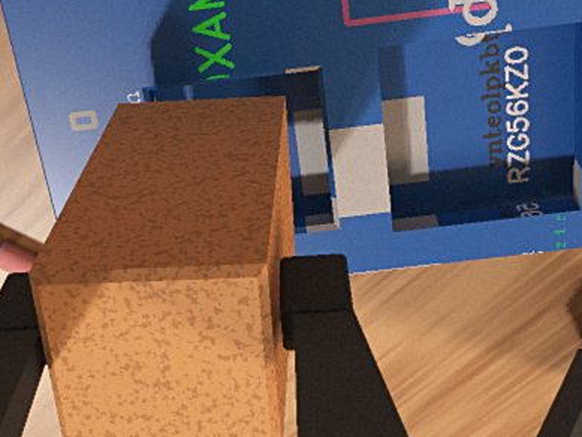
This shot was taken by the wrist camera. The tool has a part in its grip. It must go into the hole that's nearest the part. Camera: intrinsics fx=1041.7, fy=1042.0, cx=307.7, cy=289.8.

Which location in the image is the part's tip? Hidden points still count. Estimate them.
[210, 174]
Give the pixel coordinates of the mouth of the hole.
[244, 161]
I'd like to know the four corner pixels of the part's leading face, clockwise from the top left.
[127, 107], [279, 100], [288, 237], [146, 243]
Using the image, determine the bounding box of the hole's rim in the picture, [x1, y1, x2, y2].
[147, 71, 334, 243]
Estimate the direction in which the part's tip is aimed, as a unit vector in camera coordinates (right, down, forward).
[0.02, -0.49, 0.87]
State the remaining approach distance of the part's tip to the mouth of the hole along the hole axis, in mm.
11.8 mm
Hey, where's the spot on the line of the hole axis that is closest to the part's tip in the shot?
[242, 184]
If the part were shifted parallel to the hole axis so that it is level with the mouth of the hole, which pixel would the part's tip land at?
[213, 151]
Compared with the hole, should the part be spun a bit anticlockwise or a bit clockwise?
anticlockwise
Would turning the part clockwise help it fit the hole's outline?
No.
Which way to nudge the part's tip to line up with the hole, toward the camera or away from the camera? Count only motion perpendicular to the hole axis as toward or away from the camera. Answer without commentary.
Away
